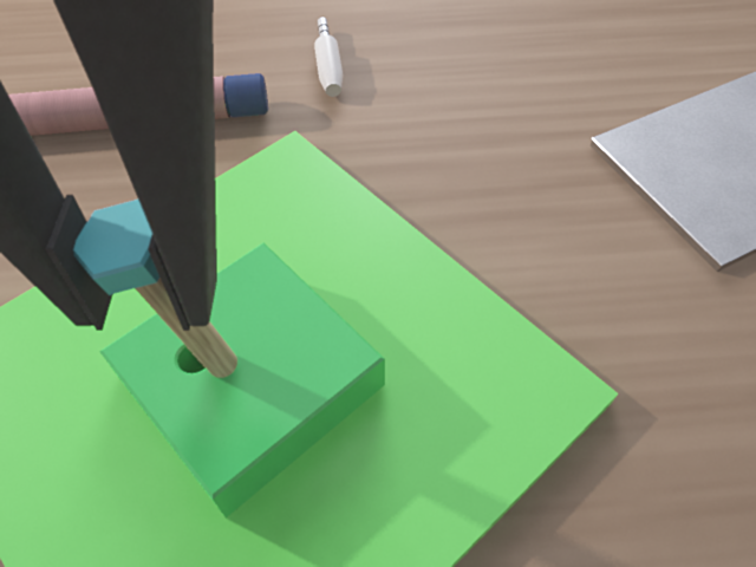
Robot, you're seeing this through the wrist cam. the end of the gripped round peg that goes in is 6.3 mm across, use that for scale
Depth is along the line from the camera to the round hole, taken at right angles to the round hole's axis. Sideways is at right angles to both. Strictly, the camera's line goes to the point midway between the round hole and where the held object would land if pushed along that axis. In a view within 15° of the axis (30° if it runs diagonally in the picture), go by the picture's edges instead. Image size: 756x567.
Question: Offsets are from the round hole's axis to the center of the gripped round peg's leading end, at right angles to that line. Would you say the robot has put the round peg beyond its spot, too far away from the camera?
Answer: No

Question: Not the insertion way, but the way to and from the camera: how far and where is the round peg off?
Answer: 4.9 mm too close to the camera

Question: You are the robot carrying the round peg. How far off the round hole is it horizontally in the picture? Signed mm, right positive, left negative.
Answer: +4.8 mm

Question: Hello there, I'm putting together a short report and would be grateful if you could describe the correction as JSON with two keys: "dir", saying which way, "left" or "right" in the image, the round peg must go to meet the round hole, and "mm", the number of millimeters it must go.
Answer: {"dir": "left", "mm": 4.8}

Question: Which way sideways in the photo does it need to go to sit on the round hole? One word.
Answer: left

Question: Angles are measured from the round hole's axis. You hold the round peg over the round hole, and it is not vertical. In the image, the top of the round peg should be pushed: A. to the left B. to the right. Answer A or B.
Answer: B

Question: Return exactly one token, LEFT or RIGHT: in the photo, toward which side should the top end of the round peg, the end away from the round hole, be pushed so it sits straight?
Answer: RIGHT

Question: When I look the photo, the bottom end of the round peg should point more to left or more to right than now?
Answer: left
